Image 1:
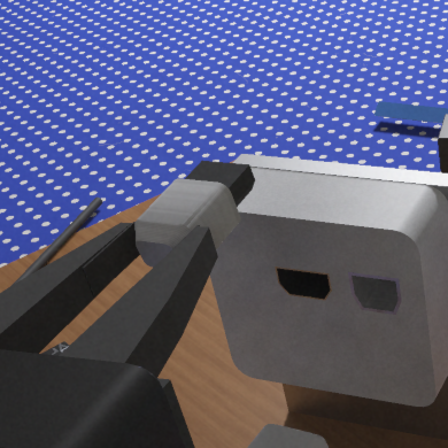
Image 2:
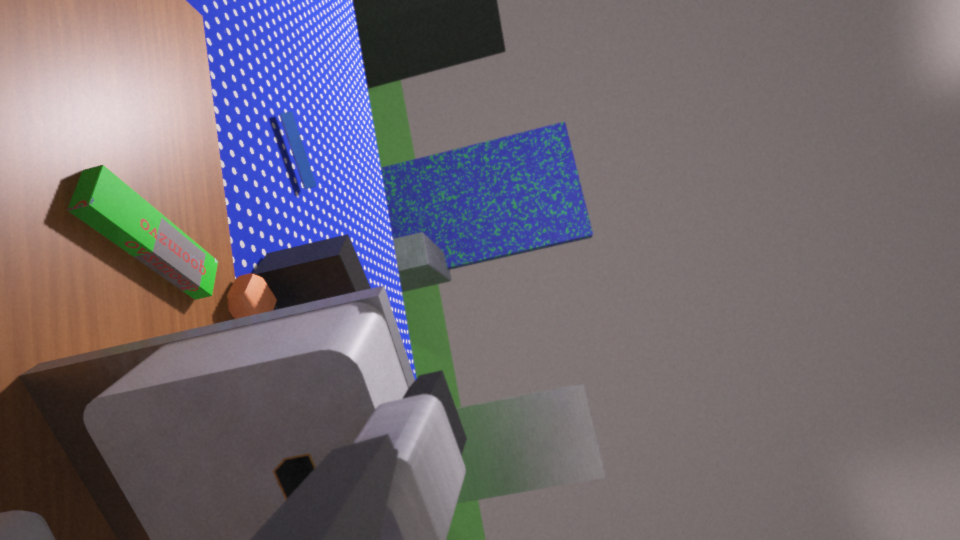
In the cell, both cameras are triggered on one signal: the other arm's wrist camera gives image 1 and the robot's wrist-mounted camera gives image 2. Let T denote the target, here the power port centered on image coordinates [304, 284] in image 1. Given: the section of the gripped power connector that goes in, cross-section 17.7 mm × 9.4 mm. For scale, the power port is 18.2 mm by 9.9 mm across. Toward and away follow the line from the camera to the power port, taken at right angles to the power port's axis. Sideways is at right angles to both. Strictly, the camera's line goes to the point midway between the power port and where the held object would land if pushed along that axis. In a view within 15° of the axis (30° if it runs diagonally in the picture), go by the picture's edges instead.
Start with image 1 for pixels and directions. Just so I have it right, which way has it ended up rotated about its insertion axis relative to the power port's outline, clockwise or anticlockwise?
Anticlockwise
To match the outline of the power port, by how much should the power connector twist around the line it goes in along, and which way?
Clockwise, 4°.
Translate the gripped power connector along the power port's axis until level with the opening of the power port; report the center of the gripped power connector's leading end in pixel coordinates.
[234, 171]
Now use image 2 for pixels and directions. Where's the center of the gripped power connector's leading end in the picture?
[435, 408]
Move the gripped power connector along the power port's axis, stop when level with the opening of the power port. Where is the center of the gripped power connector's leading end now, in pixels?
[437, 402]
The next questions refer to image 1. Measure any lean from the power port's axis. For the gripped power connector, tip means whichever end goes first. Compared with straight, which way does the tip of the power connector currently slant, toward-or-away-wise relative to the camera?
Toward the camera
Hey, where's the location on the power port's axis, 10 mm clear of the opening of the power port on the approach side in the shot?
[290, 301]
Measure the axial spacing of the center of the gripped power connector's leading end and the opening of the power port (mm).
2.3
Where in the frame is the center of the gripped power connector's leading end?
[230, 174]
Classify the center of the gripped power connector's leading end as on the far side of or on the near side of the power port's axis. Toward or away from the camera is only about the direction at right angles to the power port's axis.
Near side
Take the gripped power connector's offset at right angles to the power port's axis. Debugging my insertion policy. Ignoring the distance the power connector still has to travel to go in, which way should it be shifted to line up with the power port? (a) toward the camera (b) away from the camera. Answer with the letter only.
b
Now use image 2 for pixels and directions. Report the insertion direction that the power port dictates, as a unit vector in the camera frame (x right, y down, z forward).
[0.03, -0.33, 0.94]
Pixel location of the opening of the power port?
[302, 488]
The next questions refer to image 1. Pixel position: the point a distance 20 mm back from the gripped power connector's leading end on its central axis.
[195, 214]
